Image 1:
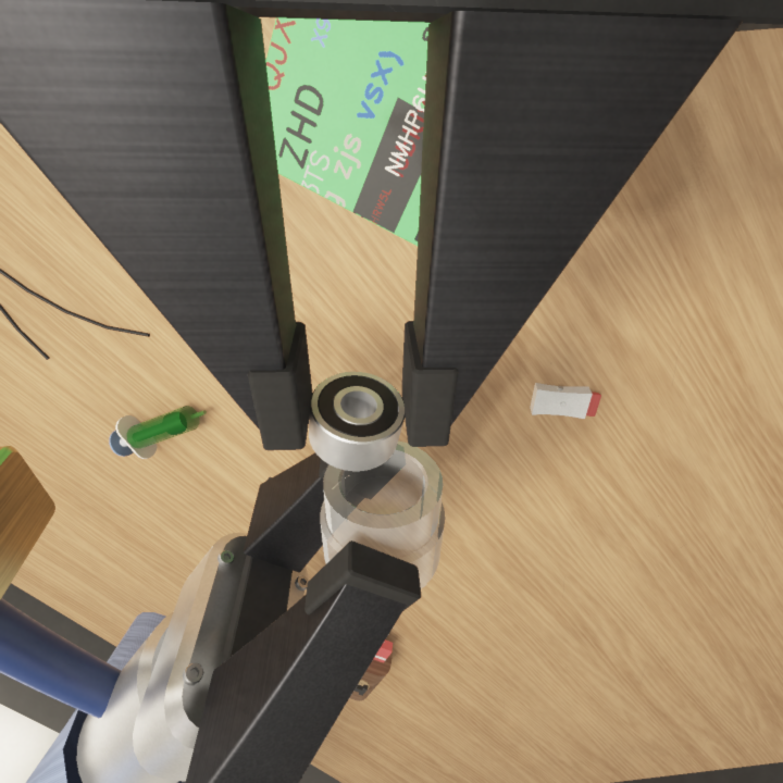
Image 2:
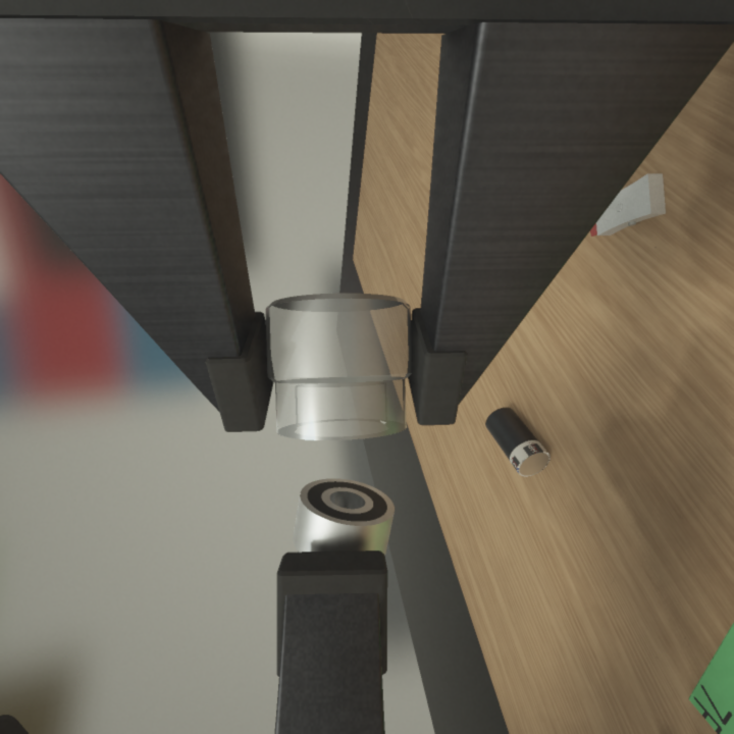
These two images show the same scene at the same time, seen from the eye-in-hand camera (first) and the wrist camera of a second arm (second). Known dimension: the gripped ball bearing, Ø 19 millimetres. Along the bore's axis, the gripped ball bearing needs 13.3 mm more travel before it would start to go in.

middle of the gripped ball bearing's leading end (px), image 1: (353, 433)
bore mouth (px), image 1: (383, 479)
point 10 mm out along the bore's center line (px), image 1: (383, 446)
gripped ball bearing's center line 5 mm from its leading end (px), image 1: (356, 418)
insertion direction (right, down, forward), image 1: [-0.02, 0.82, 0.58]
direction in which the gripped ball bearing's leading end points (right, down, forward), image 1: [-0.16, 0.68, 0.71]
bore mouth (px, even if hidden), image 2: (342, 427)
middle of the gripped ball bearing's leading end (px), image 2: (347, 499)
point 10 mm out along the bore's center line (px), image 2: (343, 474)
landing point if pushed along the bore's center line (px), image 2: (345, 432)
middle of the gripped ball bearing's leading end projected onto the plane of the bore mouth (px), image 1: (355, 477)
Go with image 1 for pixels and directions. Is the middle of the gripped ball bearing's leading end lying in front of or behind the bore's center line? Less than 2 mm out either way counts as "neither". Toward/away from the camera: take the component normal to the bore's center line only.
neither
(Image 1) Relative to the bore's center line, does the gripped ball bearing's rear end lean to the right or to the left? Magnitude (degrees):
right, 8°
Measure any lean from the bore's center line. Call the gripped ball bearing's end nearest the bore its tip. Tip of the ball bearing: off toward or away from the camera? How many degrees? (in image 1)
Away, 12°
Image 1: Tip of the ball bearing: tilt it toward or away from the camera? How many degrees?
Toward, 12°
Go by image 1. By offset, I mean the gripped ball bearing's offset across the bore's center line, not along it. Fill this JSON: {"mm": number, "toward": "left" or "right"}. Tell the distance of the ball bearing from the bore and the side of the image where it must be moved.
{"mm": 6, "toward": "right"}
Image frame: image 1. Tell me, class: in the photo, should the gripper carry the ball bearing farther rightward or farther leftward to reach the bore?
It should carry it farther rightward.
